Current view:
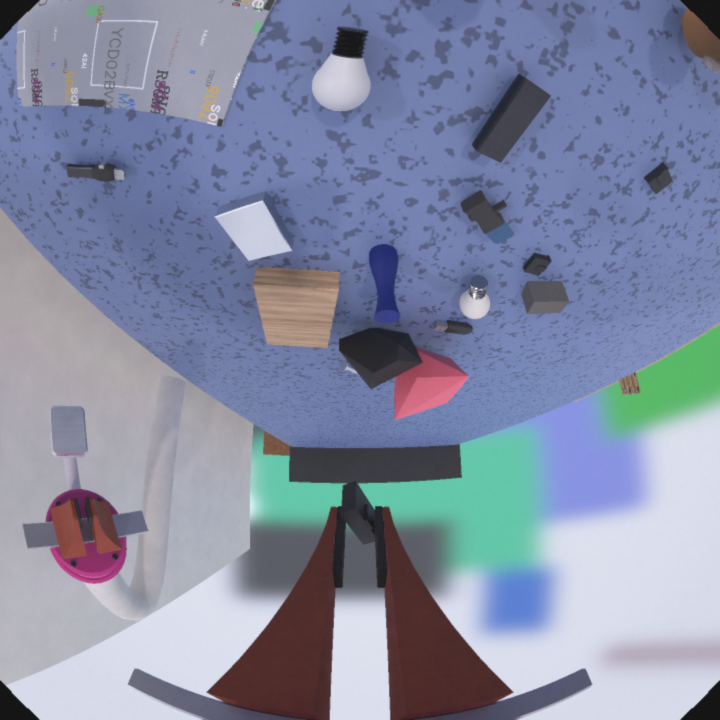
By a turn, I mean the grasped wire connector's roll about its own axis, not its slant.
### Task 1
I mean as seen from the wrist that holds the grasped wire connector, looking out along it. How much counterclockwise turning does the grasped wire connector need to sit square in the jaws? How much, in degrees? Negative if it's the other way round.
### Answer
-24
